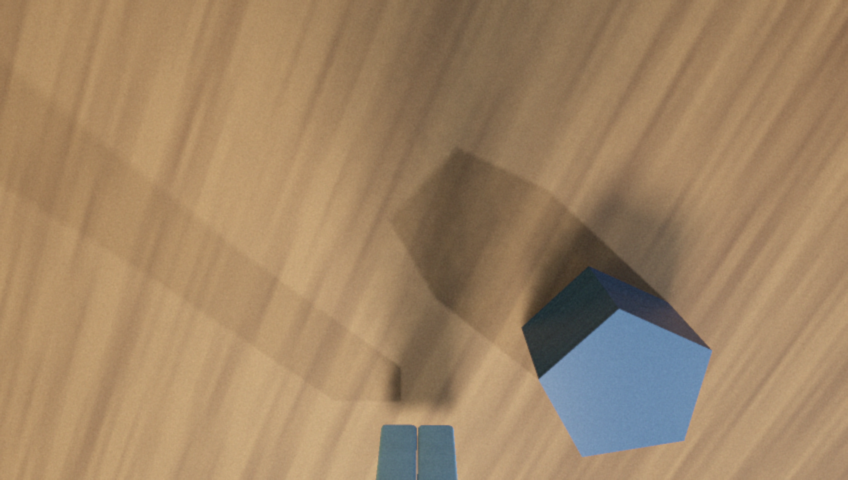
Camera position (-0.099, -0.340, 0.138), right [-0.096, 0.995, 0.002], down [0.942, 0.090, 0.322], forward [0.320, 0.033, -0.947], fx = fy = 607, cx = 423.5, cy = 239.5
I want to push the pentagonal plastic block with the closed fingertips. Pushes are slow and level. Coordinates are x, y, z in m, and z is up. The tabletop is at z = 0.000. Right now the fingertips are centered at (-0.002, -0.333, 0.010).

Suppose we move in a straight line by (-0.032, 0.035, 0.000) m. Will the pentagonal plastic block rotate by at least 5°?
Yes

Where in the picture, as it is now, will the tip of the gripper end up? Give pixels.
(578, 338)

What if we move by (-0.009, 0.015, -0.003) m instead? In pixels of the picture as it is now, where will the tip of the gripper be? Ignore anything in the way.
(481, 407)
